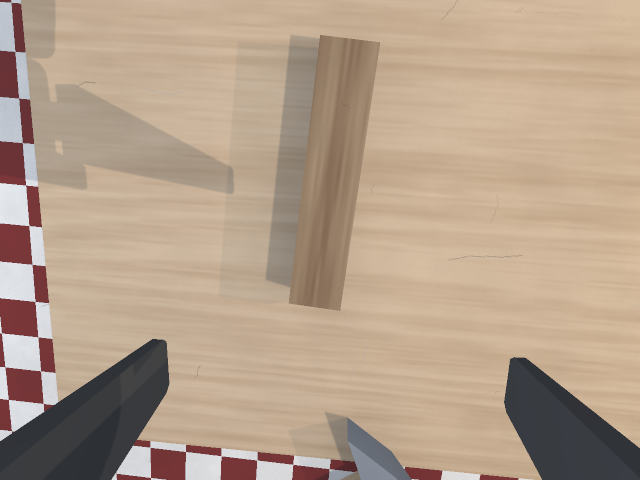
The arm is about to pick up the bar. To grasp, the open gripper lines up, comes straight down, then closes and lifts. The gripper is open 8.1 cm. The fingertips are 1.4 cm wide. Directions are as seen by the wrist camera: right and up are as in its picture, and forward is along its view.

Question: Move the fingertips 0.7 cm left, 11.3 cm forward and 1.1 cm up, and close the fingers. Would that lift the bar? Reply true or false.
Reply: false

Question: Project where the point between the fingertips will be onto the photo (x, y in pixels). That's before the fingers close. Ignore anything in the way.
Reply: (312, 278)

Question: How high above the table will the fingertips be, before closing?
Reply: 3.2 cm
